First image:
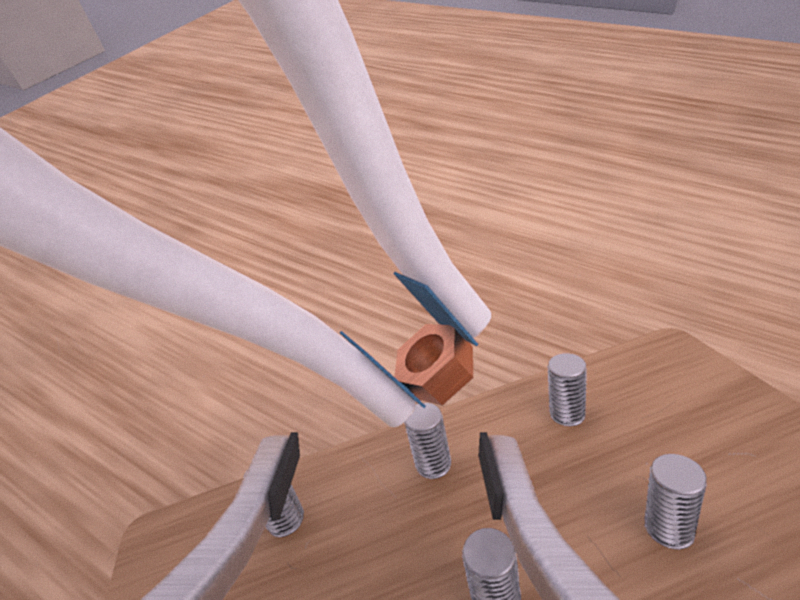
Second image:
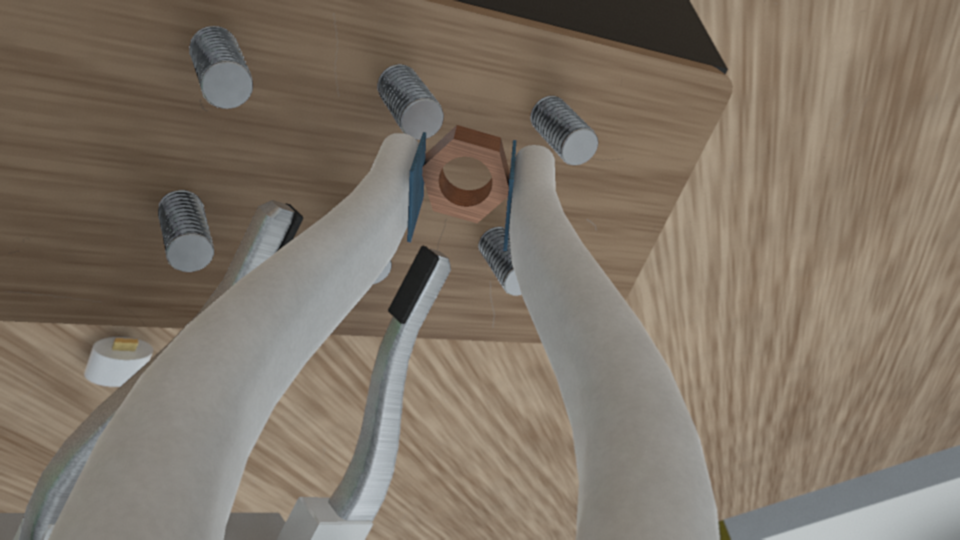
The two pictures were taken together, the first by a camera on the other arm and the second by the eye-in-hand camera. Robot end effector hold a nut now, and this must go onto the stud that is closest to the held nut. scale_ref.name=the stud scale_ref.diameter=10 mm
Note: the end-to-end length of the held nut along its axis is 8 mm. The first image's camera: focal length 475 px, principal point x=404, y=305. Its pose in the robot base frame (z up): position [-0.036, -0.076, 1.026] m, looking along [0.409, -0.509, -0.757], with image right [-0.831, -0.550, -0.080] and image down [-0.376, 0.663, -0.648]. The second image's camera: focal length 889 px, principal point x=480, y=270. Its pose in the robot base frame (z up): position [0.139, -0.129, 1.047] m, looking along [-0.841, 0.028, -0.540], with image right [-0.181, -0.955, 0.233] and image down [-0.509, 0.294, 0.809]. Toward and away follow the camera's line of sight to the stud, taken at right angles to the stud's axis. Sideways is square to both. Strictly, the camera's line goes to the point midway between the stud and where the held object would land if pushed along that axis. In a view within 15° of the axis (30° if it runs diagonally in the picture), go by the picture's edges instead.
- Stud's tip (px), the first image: x=422, y=415
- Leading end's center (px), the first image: x=444, y=373
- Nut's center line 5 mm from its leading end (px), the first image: x=432, y=361
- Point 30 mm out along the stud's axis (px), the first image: x=400, y=317
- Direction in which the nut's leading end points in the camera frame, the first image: [0.58, 0.62, 0.52]
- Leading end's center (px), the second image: x=468, y=166
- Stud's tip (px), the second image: x=422, y=120
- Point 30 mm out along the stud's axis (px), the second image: x=473, y=192
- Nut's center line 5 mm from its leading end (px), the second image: x=466, y=175
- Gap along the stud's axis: 13.1 mm
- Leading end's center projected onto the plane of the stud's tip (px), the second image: x=447, y=136
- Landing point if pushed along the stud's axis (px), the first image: x=451, y=413

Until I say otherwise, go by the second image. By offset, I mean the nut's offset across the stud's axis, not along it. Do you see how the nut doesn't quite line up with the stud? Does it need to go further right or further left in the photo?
It needs to go further left.

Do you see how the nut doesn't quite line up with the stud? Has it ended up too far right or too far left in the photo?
It's ended up too far right.

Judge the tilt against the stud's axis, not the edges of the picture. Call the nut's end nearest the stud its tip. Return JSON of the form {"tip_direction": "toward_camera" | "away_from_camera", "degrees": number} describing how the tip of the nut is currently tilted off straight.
{"tip_direction": "away_from_camera", "degrees": 21.2}

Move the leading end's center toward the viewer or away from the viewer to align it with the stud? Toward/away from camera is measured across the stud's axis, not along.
Toward

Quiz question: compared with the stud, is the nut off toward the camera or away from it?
Away from it

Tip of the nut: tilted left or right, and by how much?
Right by 16.3°

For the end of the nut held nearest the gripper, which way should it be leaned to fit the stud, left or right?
right
